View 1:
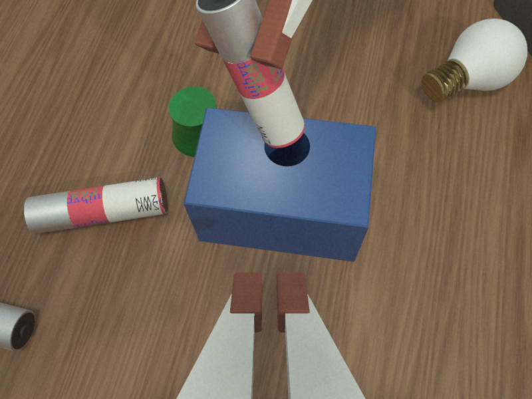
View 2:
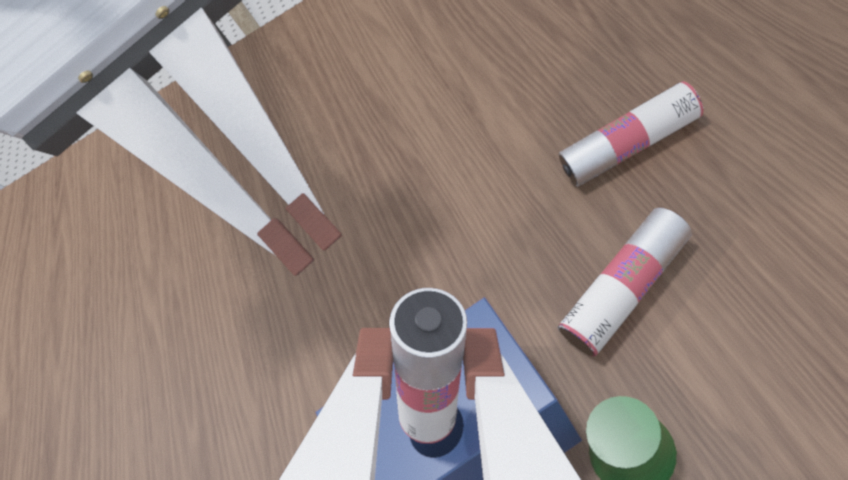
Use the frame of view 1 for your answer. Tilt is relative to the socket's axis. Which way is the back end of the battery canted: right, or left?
It's canted left.

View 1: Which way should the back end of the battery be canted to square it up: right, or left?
It should be canted right.

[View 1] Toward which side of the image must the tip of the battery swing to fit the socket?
Left

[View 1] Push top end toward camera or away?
toward

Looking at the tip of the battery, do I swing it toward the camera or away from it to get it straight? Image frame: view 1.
Away

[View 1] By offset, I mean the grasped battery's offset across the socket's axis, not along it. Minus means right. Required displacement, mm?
-1.5 mm
